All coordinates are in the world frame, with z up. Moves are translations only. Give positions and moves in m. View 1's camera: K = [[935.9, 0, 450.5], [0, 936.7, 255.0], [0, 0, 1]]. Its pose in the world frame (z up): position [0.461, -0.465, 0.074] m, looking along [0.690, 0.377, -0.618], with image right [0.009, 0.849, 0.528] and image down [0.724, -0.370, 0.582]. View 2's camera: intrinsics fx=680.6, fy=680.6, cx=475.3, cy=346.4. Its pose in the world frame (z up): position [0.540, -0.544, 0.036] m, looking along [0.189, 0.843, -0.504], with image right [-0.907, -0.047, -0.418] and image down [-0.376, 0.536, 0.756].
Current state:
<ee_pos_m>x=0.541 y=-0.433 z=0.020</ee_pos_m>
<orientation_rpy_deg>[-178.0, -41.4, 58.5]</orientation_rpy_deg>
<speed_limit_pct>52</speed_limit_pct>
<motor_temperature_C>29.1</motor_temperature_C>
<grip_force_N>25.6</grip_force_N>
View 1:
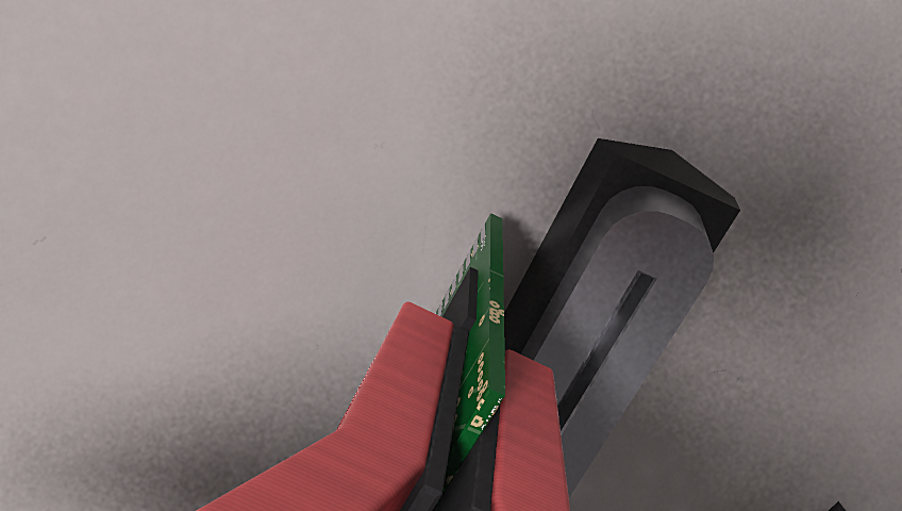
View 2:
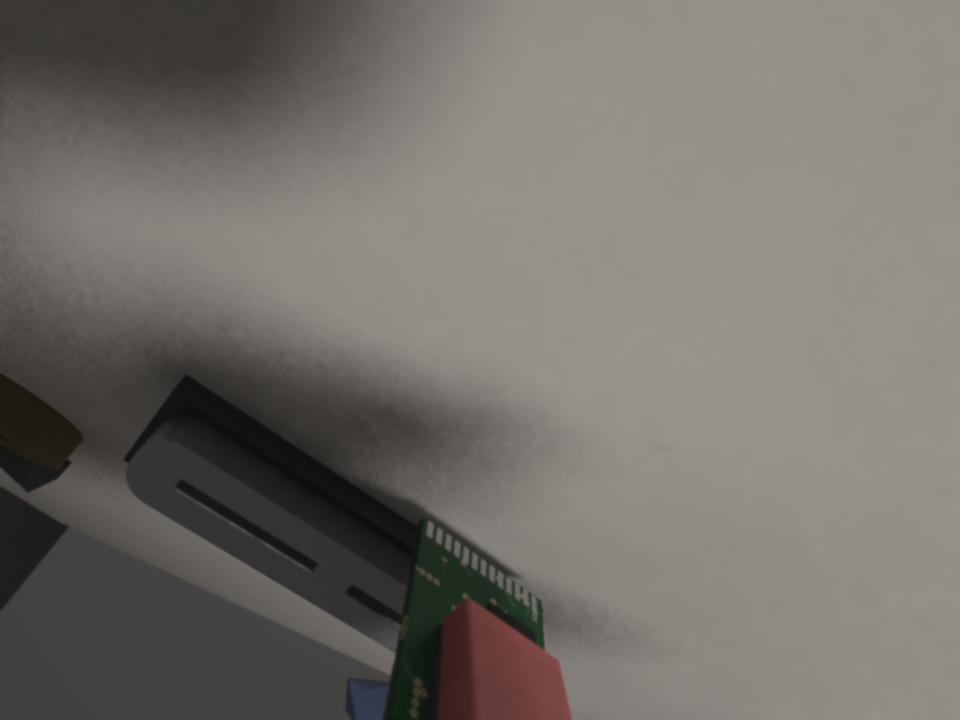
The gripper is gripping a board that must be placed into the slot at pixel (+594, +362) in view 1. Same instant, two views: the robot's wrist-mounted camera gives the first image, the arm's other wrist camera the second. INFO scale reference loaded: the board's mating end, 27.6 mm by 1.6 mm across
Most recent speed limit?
52%
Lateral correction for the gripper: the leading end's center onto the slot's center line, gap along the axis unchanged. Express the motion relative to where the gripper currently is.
x=0.008 y=0.014 z=0.014
